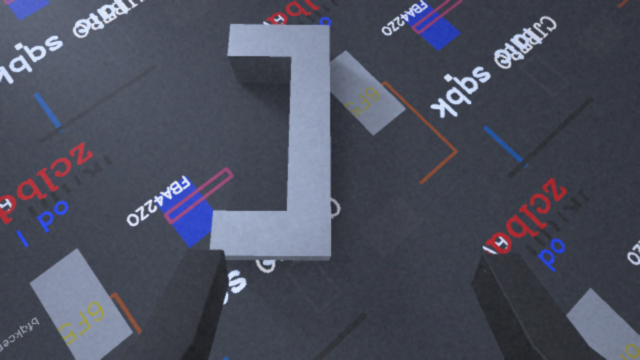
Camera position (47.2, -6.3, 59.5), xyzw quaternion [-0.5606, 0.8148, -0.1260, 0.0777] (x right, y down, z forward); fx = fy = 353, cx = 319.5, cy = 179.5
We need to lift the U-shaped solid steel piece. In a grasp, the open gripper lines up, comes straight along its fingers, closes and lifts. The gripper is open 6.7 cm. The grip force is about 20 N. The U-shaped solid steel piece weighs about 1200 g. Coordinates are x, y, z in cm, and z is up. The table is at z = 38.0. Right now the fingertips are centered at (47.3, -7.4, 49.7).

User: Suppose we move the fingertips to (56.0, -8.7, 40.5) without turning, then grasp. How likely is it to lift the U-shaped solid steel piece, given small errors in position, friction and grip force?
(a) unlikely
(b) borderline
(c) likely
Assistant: c

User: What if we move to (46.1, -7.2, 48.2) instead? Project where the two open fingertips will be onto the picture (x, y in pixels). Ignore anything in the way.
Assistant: (244, 309) and (466, 311)

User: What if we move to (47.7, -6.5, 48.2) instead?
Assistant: (206, 269) and (423, 272)

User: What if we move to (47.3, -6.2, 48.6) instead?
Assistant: (196, 284) and (424, 286)

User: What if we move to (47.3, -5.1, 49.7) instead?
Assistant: (142, 299) and (399, 302)
